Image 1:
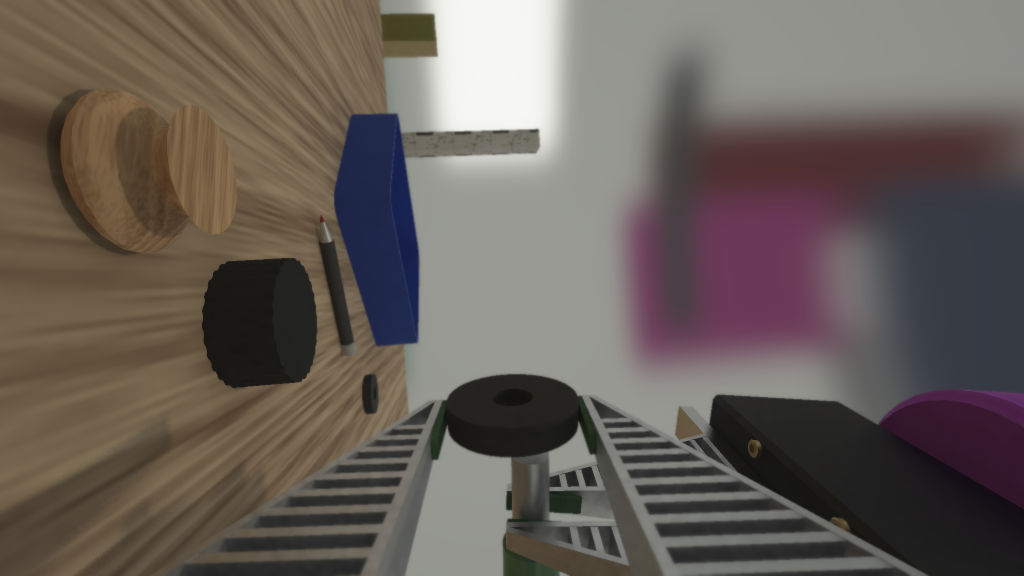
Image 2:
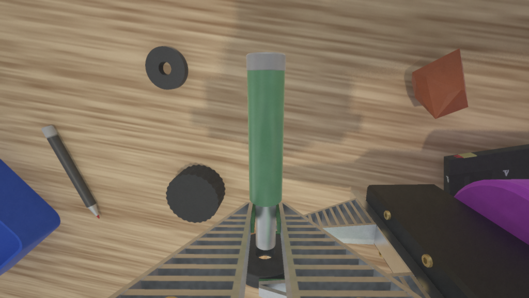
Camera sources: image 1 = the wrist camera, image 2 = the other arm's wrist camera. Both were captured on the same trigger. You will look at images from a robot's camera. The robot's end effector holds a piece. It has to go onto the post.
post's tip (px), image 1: x=530, y=454
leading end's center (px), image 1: x=513, y=423
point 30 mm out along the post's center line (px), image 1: x=528, y=335
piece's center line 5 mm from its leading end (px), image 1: x=512, y=404
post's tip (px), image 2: x=265, y=243
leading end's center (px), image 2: x=264, y=251
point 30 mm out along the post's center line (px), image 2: x=265, y=293
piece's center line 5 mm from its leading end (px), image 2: x=265, y=259
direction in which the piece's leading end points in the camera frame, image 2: [0.00, -0.96, -0.29]
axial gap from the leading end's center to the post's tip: 7.9 mm
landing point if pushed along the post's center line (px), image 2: x=265, y=238
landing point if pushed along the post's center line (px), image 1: x=513, y=453
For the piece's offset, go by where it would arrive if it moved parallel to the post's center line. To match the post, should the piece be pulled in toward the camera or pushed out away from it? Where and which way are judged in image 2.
Pulled in
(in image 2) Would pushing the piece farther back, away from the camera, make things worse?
Yes
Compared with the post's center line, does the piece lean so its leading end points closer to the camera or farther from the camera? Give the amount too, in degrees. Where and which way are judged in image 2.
closer, 1 degree
